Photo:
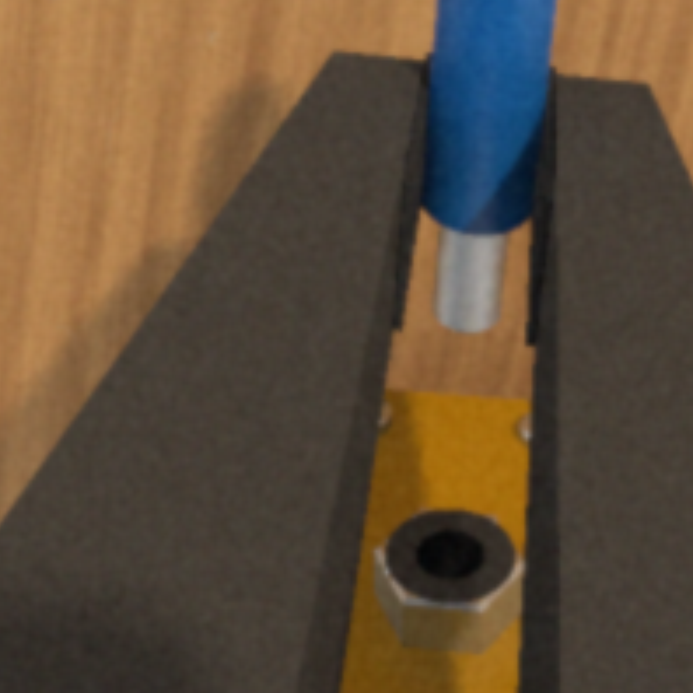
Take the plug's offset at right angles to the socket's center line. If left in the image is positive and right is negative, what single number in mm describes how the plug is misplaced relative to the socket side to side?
-1.3 mm
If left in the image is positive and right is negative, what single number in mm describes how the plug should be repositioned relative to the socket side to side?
+1.3 mm
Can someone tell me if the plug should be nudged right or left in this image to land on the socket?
It should be nudged left.
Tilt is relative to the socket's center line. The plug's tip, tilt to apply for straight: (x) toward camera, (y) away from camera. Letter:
x
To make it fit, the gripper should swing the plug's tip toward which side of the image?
Right
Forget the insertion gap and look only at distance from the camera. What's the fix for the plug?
Move it toward the camera.
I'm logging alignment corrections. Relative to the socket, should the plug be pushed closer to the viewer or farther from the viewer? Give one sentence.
It should be pushed closer to the viewer.
